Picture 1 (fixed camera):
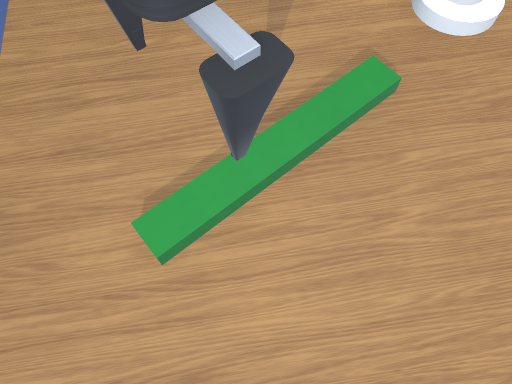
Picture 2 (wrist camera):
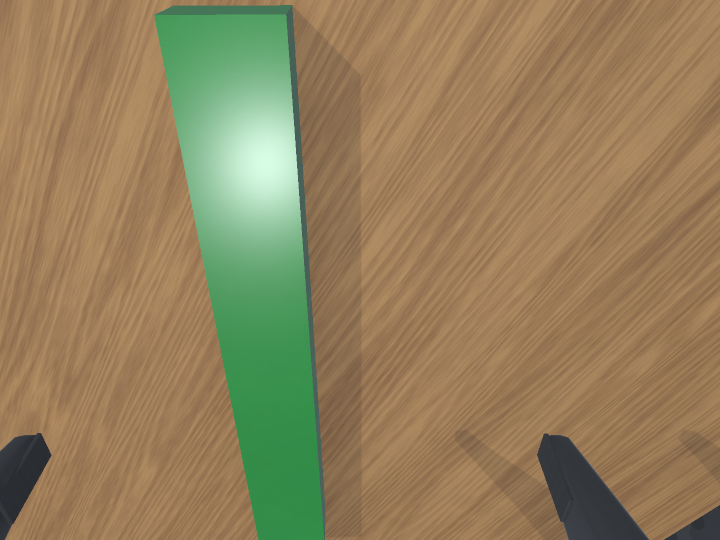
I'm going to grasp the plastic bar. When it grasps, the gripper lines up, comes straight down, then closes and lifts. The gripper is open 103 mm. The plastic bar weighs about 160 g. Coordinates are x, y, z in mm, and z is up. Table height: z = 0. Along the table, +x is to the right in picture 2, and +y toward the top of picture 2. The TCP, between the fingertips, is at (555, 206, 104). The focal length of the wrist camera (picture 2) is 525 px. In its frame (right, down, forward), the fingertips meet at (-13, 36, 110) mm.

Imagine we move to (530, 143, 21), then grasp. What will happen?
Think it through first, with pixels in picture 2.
Open fingertips: (133, 375) and (388, 376)
Their height above the table: 21 mm
Way in: clear.
Between the pads: nothing. They close 3 mm short of it.
Answer: The fingers miss it, and close on air.
